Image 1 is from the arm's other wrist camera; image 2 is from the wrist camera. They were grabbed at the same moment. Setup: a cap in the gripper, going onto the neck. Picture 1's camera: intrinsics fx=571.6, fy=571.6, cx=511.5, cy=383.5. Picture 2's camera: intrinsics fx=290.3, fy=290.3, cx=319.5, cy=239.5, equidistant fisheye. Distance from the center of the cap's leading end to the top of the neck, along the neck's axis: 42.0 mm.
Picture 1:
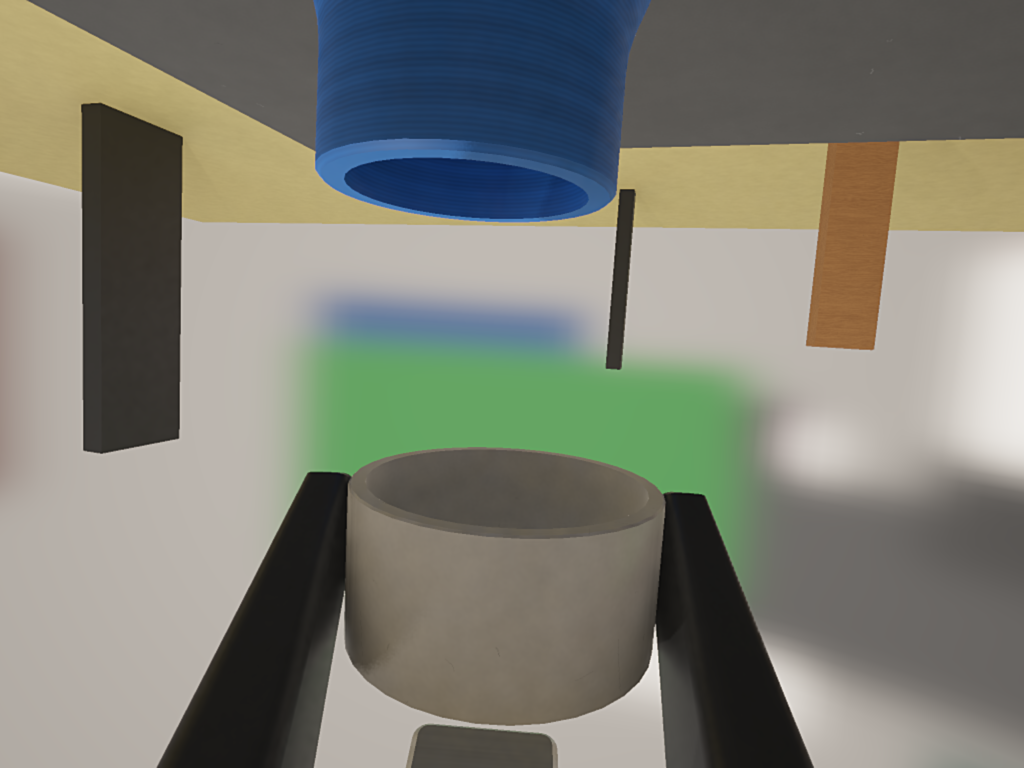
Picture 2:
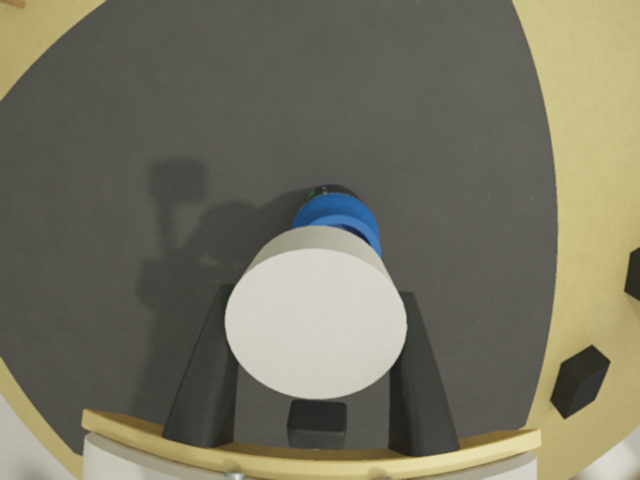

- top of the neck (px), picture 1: (468, 194)
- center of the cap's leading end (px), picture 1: (507, 479)
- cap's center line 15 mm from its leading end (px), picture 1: (502, 573)
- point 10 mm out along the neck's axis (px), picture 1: (464, 265)
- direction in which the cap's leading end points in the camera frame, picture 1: [0.06, -0.99, -0.10]
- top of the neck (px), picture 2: (337, 259)
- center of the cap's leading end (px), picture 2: (317, 296)
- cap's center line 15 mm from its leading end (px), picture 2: (316, 320)
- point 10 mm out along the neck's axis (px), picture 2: (338, 267)
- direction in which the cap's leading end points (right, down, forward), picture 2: [0.02, -0.28, 0.96]
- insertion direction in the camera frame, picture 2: [0.01, -0.28, 0.96]
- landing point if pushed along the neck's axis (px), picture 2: (319, 254)
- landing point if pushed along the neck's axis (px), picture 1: (525, 202)
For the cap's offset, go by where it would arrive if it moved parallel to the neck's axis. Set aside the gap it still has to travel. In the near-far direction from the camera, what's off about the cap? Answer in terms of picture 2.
It's too near the camera.
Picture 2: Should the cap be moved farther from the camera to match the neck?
Yes
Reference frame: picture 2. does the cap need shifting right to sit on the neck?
yes
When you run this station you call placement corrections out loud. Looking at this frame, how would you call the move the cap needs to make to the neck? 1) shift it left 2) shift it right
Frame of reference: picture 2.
2
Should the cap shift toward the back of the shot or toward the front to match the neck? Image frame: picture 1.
Toward the front
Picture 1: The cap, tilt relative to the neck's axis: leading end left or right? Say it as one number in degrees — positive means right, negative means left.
0
